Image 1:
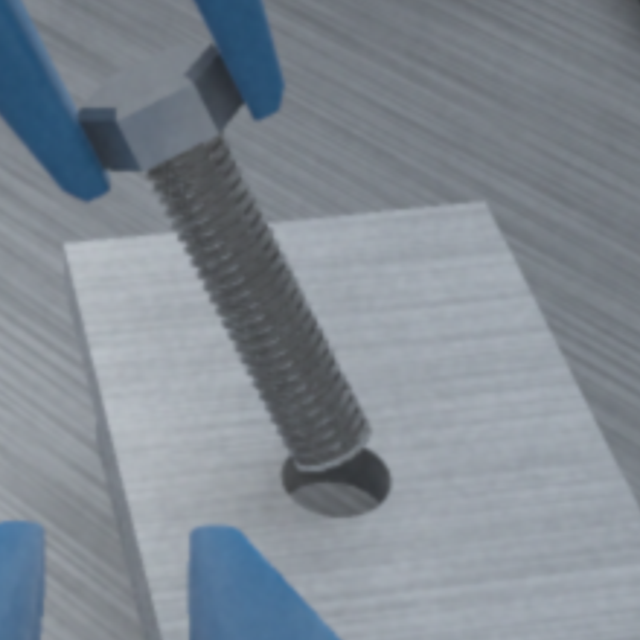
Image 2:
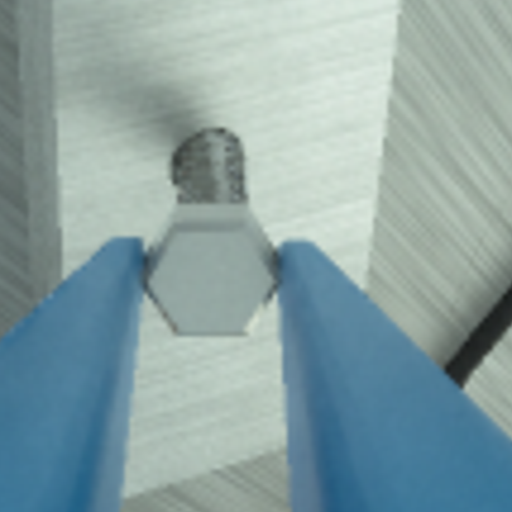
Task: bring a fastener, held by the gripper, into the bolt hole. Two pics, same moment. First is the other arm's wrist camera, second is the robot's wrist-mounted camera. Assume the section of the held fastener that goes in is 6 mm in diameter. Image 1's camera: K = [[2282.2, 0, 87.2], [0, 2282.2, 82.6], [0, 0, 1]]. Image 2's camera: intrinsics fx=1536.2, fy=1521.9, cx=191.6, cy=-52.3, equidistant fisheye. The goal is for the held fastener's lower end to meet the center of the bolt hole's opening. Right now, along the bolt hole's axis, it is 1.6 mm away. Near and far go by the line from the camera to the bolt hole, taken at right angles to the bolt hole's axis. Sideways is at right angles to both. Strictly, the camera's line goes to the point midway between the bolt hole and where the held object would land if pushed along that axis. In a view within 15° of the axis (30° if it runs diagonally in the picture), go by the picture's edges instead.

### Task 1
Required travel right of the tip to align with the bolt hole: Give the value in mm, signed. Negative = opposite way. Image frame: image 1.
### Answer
+0.3
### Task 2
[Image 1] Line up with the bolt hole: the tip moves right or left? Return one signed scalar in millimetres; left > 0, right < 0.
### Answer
-0.3
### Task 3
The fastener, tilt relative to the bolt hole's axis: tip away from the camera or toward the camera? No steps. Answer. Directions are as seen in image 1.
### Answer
toward
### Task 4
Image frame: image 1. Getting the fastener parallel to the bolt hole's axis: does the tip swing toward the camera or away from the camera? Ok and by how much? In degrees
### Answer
away, 15.1°
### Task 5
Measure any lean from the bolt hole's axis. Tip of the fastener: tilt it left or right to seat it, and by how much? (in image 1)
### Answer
Left by 29.1°
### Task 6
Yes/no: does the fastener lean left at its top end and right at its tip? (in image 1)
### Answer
yes
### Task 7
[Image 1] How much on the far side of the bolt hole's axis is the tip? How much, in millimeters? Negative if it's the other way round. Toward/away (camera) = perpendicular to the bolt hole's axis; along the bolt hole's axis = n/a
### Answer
+1.2
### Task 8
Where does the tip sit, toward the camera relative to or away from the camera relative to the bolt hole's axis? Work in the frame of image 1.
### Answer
away
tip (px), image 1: (334, 448)
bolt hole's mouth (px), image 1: (336, 477)
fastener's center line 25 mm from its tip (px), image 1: (173, 131)
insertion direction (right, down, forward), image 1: [0.00, 0.82, 0.57]
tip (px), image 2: (213, 160)
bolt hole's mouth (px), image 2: (205, 160)
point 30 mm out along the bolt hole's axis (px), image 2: (357, 380)
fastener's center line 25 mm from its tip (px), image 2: (211, 261)
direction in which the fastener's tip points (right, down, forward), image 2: [0.02, -0.18, 0.98]
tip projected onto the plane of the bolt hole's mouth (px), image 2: (206, 150)
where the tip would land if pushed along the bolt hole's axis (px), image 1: (332, 465)
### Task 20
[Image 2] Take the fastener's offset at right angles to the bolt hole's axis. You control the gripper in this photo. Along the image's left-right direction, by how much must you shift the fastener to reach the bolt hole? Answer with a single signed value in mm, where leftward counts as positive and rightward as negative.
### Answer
+0.6 mm
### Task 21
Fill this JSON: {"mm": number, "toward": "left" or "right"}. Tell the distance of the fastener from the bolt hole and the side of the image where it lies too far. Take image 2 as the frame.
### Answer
{"mm": 0.6, "toward": "right"}
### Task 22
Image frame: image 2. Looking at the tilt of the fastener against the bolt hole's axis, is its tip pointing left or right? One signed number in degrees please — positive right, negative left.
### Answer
+10.6
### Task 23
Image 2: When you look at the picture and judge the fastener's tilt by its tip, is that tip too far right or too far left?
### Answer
The tip is too far right.
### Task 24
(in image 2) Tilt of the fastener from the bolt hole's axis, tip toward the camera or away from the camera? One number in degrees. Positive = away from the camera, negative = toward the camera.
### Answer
+30.9
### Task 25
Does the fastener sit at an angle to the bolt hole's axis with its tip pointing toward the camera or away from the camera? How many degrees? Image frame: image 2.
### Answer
away, 30.9°
